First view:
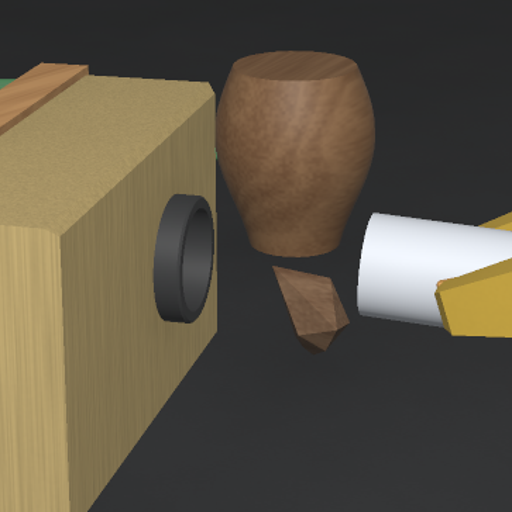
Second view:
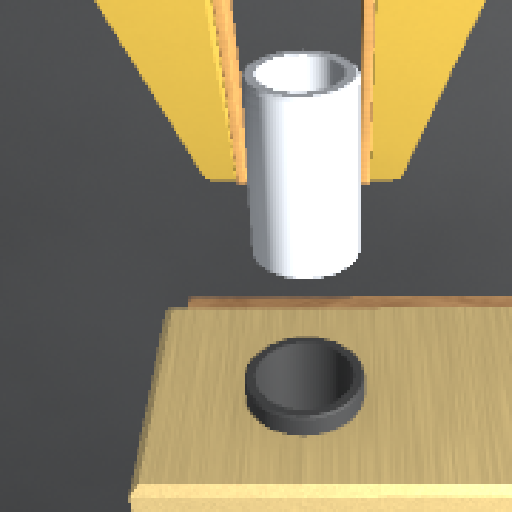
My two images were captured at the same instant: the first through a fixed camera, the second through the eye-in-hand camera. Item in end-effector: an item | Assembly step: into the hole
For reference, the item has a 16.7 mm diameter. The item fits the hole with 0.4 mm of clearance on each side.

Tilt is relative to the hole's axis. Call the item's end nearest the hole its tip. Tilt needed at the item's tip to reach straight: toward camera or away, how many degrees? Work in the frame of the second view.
Away, 3°

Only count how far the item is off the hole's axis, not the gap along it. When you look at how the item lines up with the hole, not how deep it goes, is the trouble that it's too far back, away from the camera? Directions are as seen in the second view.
No

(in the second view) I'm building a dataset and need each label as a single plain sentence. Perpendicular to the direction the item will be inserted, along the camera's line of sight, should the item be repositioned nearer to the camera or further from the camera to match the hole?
It should be repositioned further from the camera.

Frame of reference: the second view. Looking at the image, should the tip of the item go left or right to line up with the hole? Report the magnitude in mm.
left, 1.0 mm

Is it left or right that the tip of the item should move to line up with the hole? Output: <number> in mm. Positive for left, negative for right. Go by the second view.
1.0
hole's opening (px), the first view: [197, 259]
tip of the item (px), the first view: [368, 263]
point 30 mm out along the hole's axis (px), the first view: [374, 275]
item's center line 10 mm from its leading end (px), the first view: [429, 272]
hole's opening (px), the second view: [304, 374]
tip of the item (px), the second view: [306, 248]
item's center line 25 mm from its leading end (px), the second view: [301, 97]
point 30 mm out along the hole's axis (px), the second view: [299, 235]
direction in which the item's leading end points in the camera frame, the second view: [0.01, 0.77, 0.63]
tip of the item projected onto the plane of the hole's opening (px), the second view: [310, 383]
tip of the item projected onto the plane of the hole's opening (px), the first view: [195, 249]
